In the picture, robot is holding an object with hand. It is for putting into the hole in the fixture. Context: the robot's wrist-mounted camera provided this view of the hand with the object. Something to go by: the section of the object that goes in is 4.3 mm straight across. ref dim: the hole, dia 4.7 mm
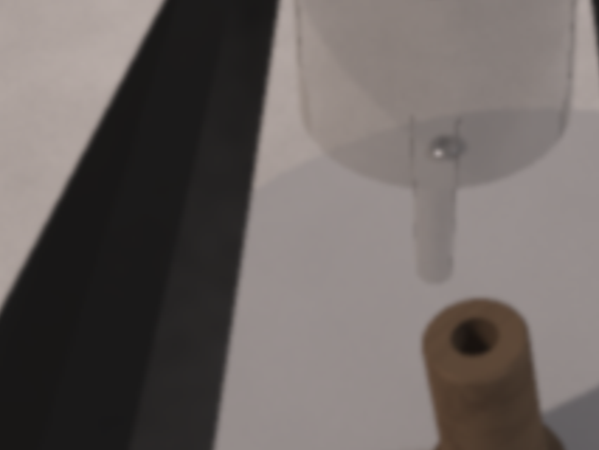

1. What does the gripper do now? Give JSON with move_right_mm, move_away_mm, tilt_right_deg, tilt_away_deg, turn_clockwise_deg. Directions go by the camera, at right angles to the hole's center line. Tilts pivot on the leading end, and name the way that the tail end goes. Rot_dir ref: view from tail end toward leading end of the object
{"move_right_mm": 2.7, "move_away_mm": 0.2, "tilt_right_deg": -8, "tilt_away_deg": 2, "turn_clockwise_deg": 0}

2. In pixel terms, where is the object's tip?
(434, 270)

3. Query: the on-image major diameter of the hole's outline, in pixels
49 px

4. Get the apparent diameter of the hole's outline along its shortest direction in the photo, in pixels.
38 px

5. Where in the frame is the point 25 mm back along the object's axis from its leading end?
(435, 54)

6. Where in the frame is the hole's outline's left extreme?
(450, 341)

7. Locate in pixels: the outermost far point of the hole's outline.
(471, 318)

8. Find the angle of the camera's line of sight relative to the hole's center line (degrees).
43°

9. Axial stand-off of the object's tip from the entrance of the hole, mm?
9.5 mm

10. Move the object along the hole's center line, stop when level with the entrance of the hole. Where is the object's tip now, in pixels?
(447, 343)
